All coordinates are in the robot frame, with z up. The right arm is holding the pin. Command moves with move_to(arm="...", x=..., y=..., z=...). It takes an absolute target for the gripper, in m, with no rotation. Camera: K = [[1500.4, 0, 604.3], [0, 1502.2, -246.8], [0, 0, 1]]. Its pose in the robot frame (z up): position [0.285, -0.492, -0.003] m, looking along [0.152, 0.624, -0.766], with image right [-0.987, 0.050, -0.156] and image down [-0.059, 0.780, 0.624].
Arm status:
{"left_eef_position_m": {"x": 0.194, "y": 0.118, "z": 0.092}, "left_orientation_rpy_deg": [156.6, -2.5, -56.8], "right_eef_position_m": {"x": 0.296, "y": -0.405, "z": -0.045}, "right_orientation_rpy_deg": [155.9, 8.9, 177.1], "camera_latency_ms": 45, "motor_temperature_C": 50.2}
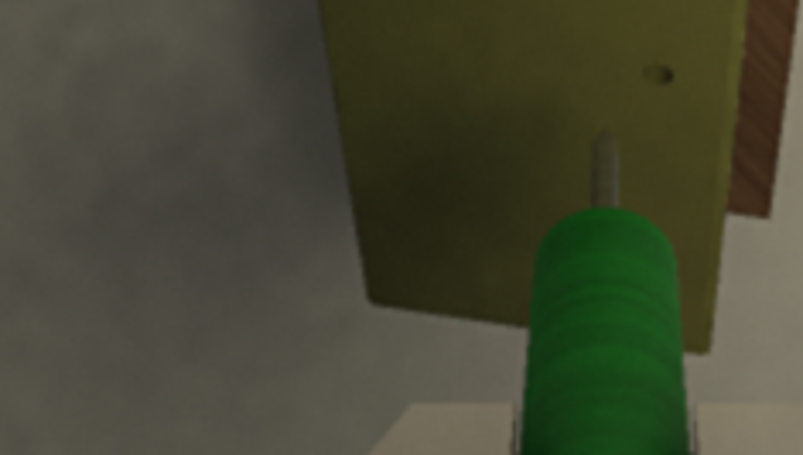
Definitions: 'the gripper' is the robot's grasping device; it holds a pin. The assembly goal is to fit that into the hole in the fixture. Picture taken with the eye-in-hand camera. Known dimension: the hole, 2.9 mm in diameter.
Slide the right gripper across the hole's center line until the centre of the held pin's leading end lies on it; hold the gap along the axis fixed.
move_to(arm="right", x=0.292, y=-0.404, z=-0.045)
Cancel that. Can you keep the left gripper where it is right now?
move_to(arm="left", x=0.194, y=0.118, z=0.092)
